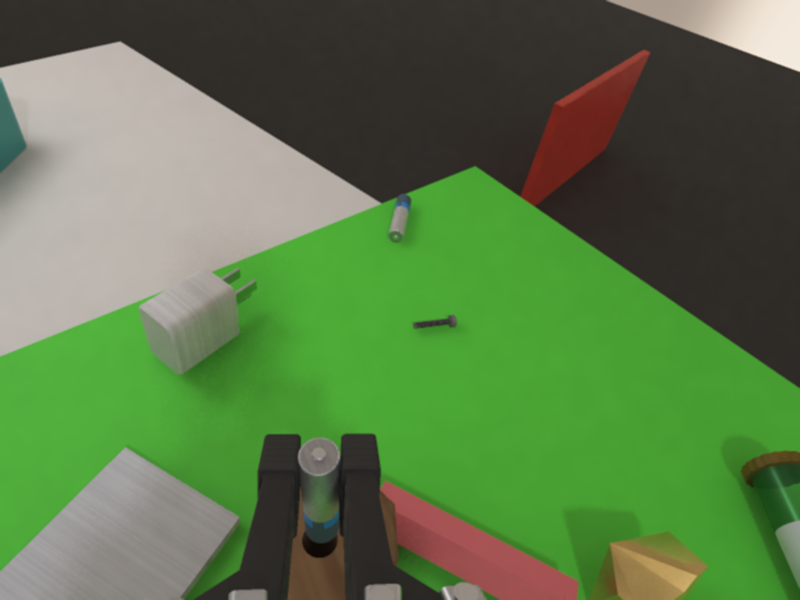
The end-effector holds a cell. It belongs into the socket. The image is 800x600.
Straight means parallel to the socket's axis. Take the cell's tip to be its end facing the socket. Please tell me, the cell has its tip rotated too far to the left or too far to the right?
Too far to the right.
